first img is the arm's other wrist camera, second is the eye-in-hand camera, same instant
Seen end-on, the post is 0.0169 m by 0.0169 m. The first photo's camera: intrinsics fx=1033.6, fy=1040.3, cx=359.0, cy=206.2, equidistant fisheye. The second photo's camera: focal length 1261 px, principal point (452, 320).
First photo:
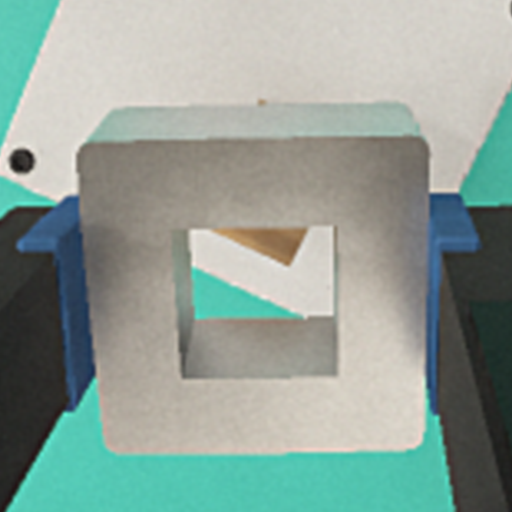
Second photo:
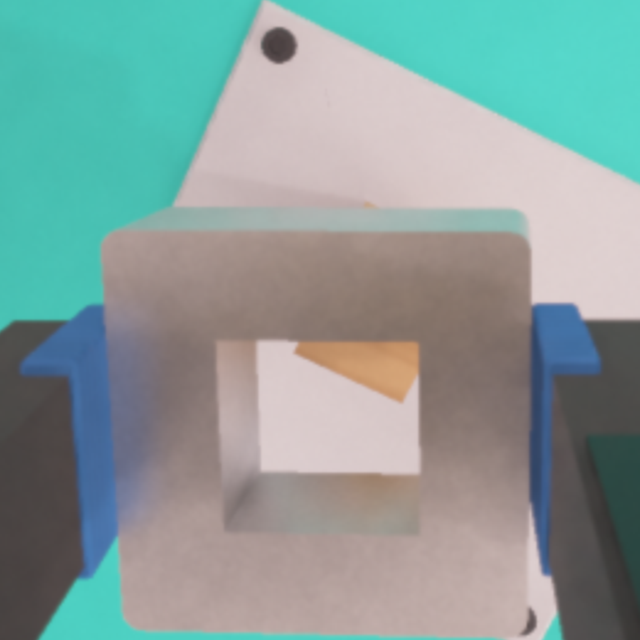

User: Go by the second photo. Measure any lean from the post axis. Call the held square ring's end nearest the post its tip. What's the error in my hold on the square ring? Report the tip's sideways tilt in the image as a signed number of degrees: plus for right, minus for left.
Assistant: 3°
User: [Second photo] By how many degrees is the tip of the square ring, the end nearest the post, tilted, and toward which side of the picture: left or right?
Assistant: 3° to the right
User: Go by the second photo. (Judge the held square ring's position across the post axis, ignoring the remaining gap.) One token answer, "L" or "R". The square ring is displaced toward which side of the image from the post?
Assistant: L
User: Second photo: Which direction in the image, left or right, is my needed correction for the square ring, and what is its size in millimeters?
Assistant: Right, 1 mm
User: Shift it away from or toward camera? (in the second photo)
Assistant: Toward
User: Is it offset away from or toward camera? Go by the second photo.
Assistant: Away
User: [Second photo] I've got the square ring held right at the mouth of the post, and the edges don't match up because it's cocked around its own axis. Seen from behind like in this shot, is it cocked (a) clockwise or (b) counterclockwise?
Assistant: b
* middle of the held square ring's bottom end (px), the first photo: (261, 251)
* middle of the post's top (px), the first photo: (265, 203)
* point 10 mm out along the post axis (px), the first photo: (261, 220)
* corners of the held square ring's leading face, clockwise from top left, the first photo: (103, 107), (413, 101), (408, 382), (126, 387)
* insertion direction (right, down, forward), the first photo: [-0.01, -0.26, 0.96]
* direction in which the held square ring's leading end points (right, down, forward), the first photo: [-0.06, -0.30, 0.95]
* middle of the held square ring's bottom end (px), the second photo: (344, 389)
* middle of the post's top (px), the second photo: (373, 326)
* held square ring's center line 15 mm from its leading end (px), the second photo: (325, 426)
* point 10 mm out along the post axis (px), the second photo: (368, 345)
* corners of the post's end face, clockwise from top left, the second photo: (343, 246), (455, 299), (402, 404), (293, 353)
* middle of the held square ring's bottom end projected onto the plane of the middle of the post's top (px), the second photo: (362, 329)
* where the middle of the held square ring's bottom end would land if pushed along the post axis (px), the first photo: (274, 201)
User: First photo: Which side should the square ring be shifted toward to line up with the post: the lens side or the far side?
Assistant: the far side
